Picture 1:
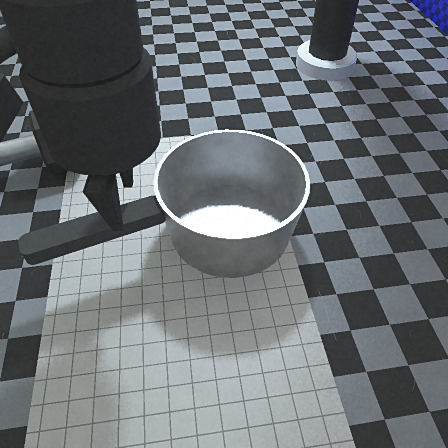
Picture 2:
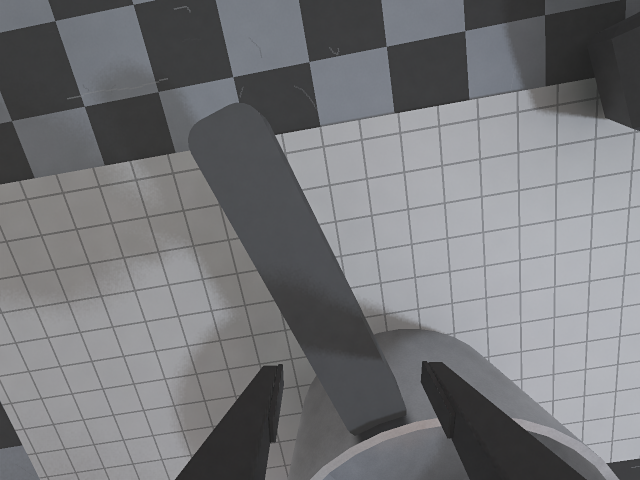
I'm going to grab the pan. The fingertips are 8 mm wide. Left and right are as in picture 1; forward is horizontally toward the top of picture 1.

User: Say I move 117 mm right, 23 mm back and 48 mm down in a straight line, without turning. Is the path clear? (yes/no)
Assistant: no
